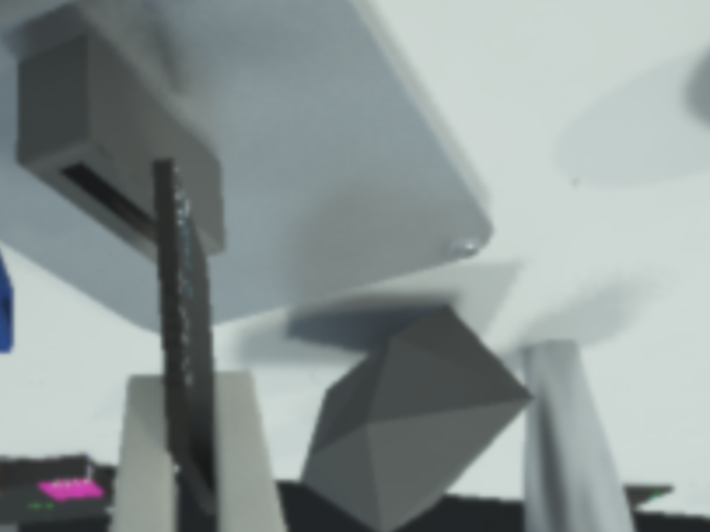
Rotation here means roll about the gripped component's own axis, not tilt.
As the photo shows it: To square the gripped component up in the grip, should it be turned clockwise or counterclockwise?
clockwise

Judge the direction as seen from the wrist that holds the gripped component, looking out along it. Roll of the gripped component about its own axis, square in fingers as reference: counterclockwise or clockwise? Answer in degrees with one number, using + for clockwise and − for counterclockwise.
-8.8

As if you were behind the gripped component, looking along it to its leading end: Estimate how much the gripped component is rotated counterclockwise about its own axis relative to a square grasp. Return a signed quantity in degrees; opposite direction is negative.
8.8

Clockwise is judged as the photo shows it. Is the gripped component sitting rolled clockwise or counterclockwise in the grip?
counterclockwise
